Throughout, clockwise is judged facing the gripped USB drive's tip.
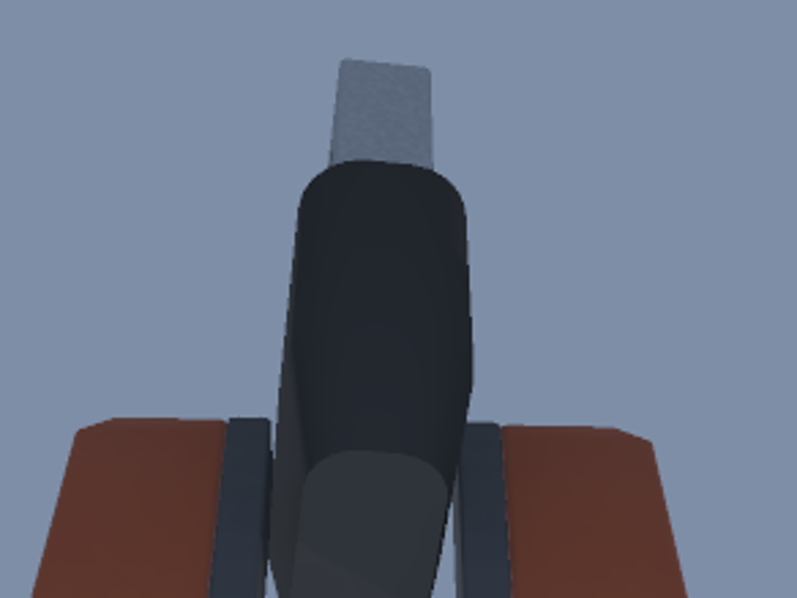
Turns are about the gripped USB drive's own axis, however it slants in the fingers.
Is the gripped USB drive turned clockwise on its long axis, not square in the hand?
no
